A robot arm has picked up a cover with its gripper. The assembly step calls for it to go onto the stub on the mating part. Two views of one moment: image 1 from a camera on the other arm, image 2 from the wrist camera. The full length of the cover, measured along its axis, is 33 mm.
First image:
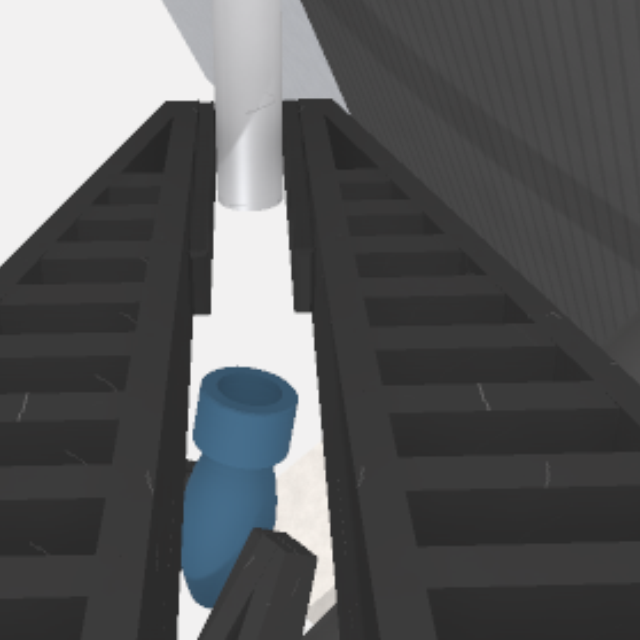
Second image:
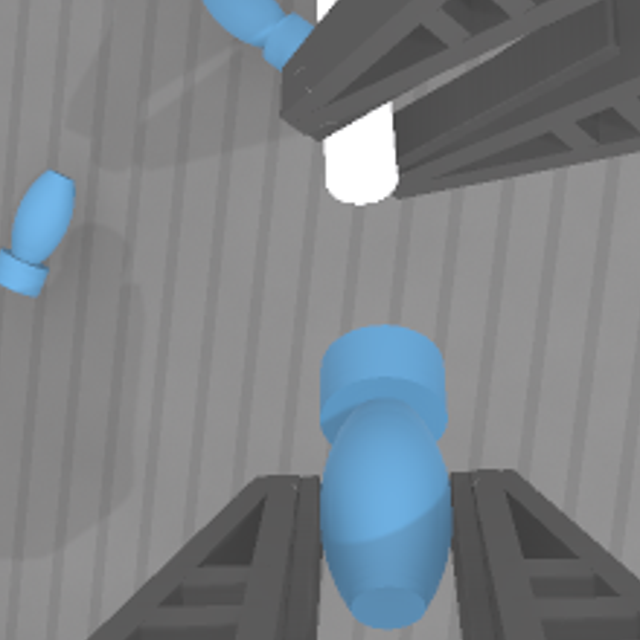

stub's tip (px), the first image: (250, 197)
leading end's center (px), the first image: (249, 389)
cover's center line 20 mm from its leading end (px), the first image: (228, 513)
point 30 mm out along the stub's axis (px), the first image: (253, 389)
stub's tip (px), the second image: (362, 180)
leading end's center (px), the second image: (382, 367)
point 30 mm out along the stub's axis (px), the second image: (376, 382)
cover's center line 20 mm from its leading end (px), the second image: (385, 503)
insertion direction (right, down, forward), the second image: [-0.05, -0.88, 0.48]
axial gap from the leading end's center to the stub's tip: 28.9 mm
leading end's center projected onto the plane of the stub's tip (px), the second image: (368, 172)
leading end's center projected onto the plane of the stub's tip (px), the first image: (246, 202)
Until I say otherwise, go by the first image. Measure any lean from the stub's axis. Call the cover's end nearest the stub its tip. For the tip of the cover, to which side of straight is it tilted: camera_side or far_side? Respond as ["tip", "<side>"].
["tip", "far_side"]
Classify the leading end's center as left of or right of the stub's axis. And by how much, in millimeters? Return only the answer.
0.6 mm left
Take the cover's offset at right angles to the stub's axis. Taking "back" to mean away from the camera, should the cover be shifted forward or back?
back
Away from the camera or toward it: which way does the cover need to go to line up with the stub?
away
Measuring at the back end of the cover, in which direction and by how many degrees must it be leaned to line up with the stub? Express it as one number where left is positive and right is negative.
-10°
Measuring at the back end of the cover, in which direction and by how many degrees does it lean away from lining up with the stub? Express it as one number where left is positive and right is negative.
+10°
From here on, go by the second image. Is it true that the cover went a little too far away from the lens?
No
